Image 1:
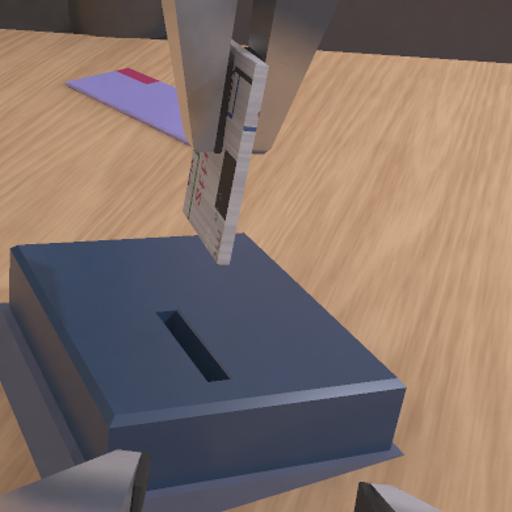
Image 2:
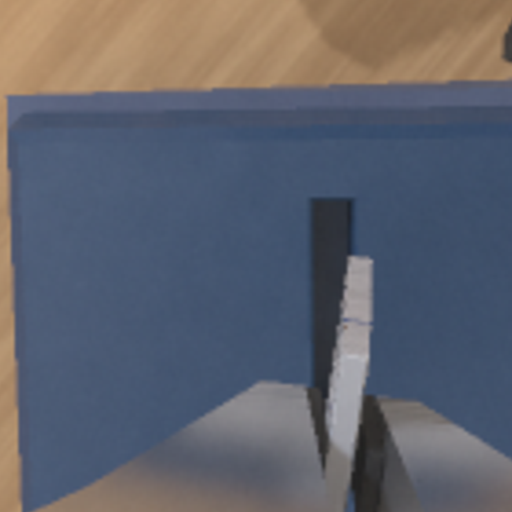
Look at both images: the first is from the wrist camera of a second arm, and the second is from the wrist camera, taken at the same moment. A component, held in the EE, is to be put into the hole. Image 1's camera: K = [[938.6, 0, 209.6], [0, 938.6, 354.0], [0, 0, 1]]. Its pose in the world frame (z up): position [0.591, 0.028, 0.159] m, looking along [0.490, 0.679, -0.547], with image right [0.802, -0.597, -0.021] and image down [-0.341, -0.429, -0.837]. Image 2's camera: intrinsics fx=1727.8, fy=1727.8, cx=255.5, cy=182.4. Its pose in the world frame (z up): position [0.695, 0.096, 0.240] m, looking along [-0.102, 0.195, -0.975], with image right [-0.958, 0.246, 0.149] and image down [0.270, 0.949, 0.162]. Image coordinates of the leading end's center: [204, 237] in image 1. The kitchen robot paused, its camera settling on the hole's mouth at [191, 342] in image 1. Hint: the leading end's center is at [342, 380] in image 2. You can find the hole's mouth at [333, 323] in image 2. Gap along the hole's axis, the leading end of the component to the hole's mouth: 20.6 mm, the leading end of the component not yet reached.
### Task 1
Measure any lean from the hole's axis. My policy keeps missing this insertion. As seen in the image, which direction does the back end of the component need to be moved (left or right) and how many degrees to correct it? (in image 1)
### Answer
Left, 3.1 degrees

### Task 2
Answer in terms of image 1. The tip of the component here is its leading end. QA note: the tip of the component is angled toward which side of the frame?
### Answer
Left

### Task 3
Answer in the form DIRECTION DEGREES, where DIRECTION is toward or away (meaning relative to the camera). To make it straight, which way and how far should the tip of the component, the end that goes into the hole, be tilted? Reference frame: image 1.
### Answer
away 2.8

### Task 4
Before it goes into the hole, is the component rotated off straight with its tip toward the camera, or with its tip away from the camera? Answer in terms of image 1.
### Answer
It's rotated with its tip toward the camera.

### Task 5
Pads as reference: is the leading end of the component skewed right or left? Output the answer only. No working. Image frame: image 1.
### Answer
Left

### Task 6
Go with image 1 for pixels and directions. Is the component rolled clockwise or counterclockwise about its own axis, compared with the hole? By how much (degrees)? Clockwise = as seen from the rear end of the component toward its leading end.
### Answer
Clockwise, 8.5°

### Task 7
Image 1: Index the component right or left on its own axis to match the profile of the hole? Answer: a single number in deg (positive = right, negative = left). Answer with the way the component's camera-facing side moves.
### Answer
8.5

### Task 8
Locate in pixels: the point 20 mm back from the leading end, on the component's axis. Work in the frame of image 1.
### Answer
[225, 123]

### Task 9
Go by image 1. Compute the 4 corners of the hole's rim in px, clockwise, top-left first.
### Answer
[155, 310], [176, 308], [231, 377], [208, 380]

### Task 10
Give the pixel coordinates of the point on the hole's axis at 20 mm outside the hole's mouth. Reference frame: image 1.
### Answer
[204, 241]

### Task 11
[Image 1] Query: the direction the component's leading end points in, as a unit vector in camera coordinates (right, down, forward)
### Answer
[-0.17, 0.88, 0.45]

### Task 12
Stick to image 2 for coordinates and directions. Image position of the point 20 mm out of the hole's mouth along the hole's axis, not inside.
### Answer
[342, 376]

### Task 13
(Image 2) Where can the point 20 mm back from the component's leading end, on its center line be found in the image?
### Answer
[336, 453]

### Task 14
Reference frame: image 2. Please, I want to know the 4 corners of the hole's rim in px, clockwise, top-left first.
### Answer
[312, 201], [353, 201], [354, 443], [314, 443]

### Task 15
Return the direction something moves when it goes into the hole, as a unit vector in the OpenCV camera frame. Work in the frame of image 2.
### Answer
[0.00, -0.17, 0.99]

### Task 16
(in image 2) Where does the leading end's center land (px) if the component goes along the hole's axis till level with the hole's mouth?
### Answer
[333, 326]

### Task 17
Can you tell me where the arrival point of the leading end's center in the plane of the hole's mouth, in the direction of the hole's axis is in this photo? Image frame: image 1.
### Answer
[191, 341]
